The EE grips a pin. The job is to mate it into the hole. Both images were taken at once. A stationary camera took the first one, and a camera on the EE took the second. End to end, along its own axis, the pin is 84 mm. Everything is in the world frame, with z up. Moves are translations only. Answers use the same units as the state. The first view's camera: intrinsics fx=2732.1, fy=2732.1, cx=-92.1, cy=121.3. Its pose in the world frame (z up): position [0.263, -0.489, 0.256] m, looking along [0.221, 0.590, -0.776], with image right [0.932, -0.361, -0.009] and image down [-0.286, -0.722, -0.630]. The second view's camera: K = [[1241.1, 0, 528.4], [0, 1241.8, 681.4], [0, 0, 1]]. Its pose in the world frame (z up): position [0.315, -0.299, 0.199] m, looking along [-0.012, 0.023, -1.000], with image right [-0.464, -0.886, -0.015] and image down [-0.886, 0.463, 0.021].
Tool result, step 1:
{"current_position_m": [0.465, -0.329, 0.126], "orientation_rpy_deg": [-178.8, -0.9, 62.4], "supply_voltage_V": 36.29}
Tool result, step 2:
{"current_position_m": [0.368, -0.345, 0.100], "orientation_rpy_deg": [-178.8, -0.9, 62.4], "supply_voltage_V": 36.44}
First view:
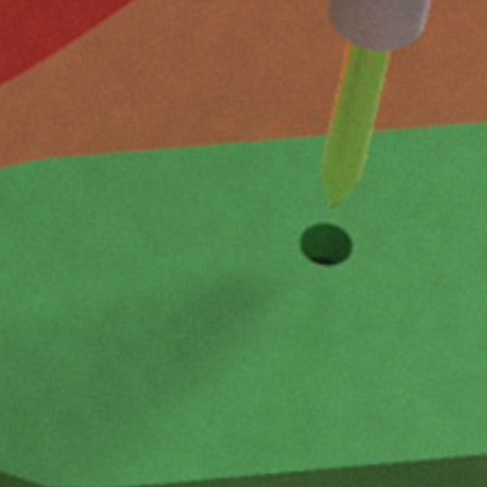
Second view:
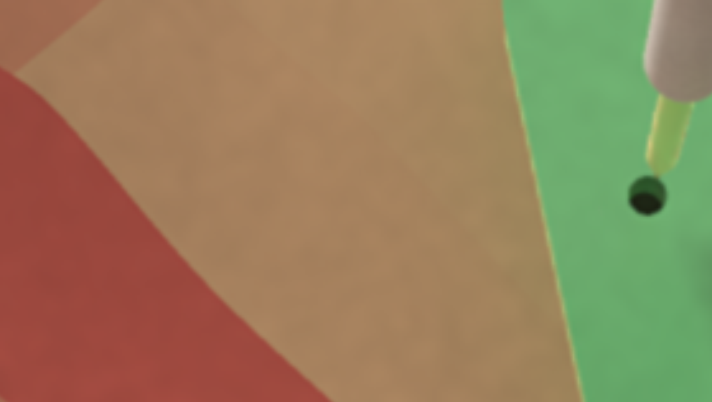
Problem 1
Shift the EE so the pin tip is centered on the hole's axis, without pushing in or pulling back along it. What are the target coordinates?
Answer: [0.368, -0.344, 0.100]
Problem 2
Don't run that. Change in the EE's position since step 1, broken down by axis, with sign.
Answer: [-0.097, -0.016, -0.026]
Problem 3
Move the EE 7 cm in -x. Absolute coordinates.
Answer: [0.298, -0.345, 0.100]
